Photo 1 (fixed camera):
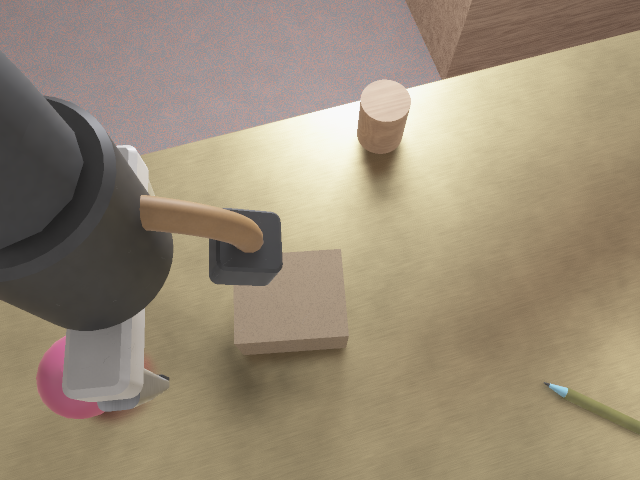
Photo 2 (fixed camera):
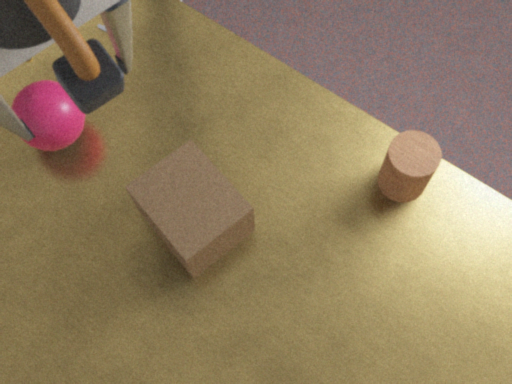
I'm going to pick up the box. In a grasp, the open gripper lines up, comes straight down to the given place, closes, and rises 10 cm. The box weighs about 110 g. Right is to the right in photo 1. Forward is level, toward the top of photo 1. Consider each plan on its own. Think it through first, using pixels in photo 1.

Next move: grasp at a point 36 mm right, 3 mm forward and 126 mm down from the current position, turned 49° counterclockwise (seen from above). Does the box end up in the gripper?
Open fingertips: (206, 314) and (283, 371)
Their height above the table: 33 mm
Way in: clear.
The fingers overlap it by 25 mm from their tips.
They meet a corner or a slope.
That's too steep for friction to hold.
Answer: No.

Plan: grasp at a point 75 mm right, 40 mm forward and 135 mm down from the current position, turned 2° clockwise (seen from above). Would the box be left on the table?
Open fingertips: (288, 259) and (292, 350)
Their height above the table: 23 mm
Way in: clear.
The fingers overlap it by 34 mm from their tips.
Width at the pads: 77 mm
Once gripped, the pads press on it head-on.
Weight: about 110 g
Center of mass: (291, 303), 1 mm horizontally from the middle of where it's gripped
The pads can hold that.
Answer: No

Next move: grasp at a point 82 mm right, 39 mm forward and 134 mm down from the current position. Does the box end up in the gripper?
Open fingertips: (294, 259) and (301, 350)
Their height above the table: 25 mm
Way in: clear.
The fingers overlap it by 33 mm from their tips.
Width at the pads: 77 mm
Once gripped, the pads press on it head-on.
Weight: about 110 g
Center of mass: (291, 303), 6 mm horizontally from the middle of where it's gripped
The pads can hold that.
Answer: Yes.
